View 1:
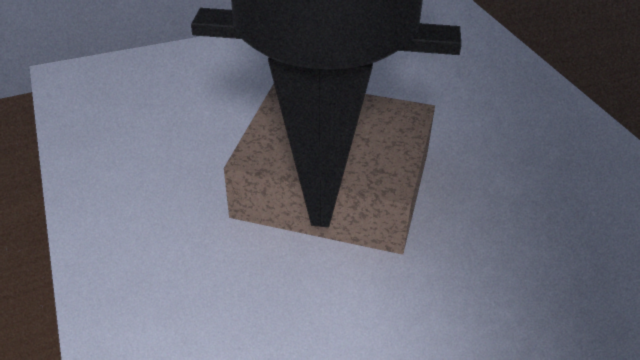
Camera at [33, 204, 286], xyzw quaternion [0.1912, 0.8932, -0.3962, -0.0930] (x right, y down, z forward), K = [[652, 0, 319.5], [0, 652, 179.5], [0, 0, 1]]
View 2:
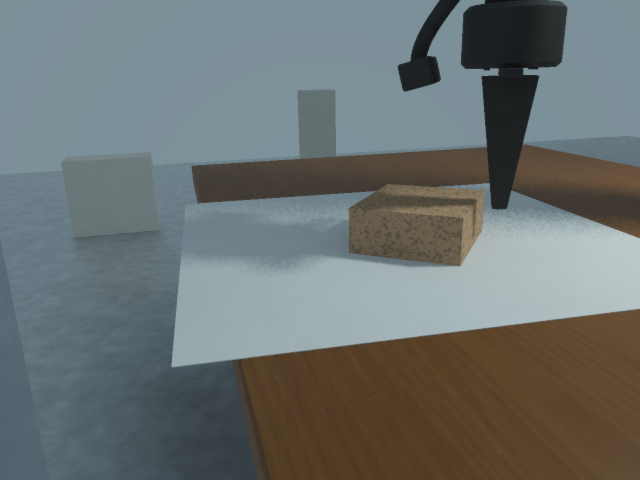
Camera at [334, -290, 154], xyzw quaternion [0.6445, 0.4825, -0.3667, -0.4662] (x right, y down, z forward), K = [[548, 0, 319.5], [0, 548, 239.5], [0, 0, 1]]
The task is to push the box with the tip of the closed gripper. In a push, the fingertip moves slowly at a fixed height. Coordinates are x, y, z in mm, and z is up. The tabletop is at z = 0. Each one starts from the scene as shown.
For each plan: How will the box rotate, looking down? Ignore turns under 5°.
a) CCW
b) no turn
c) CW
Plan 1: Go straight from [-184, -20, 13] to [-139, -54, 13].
b
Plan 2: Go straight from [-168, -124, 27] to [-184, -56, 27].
c
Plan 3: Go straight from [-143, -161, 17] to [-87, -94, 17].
a
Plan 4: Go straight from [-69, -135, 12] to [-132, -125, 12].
c
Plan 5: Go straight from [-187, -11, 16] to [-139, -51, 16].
b
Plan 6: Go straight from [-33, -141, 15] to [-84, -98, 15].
b
